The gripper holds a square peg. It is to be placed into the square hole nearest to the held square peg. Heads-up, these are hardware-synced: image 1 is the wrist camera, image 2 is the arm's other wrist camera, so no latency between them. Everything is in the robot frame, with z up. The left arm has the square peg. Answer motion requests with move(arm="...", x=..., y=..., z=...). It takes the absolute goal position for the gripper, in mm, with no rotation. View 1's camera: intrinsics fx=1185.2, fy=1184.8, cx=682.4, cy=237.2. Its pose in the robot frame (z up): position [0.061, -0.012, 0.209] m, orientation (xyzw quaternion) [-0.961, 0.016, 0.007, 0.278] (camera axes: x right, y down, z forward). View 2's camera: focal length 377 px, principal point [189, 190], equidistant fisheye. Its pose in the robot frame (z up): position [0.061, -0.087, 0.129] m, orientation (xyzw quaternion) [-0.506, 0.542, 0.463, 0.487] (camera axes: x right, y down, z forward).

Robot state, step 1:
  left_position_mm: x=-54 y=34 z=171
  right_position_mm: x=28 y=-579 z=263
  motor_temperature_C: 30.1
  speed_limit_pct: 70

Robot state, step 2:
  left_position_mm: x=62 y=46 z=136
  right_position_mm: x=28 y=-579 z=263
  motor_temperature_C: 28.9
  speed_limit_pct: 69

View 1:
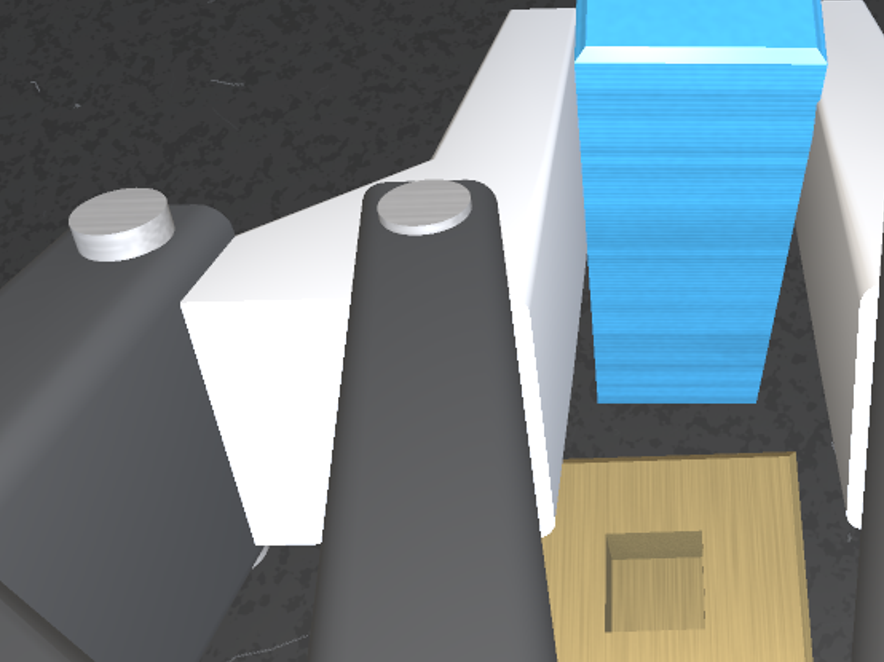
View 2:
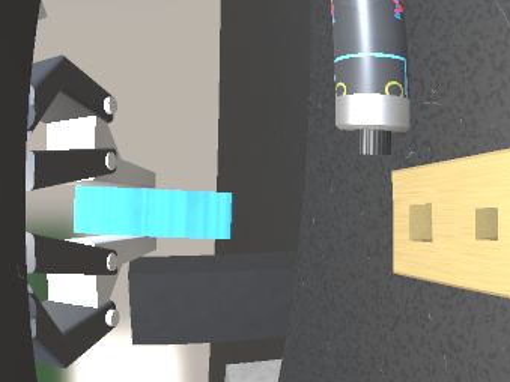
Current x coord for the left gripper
62

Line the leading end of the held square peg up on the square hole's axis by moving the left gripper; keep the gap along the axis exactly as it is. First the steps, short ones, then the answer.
Now at x=62 y=46 z=136
Move by x=-6 y=0 z=0
x: 62 - 6 = 56
y: 46 + 0 = 46
z: 136 + 0 = 136
So: move(arm="left", x=56, y=46, z=136)

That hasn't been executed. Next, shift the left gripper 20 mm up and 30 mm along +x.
move(arm="left", x=92, y=46, z=156)
